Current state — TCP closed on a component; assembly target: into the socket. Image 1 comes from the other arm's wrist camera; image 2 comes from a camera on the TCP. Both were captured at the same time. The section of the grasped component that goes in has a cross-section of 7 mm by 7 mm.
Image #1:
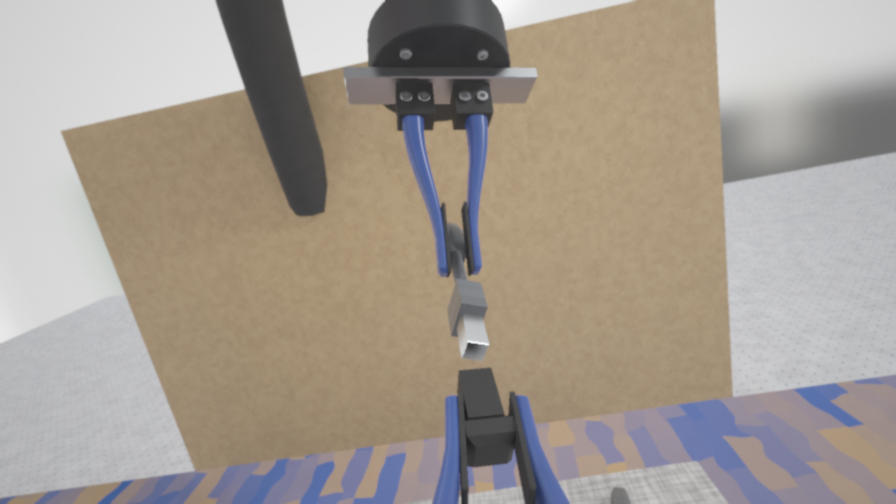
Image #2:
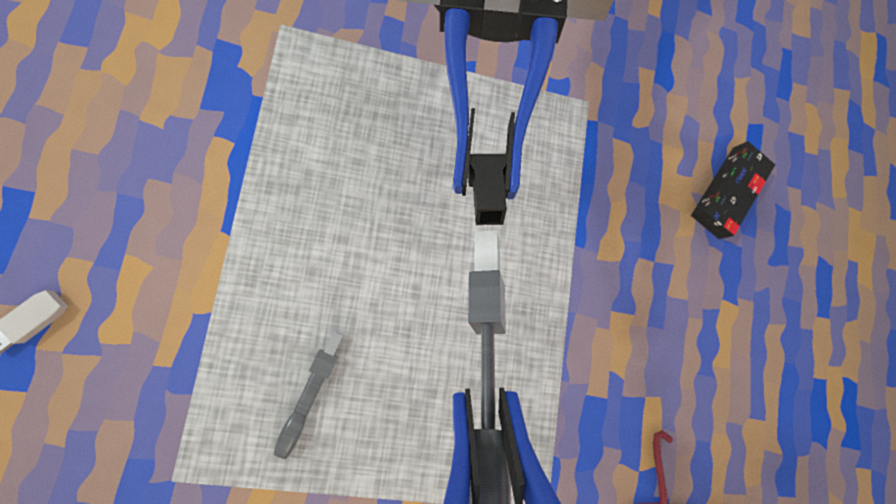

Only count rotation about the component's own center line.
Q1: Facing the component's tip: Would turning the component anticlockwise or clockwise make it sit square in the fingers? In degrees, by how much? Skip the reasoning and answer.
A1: Anticlockwise, 13°
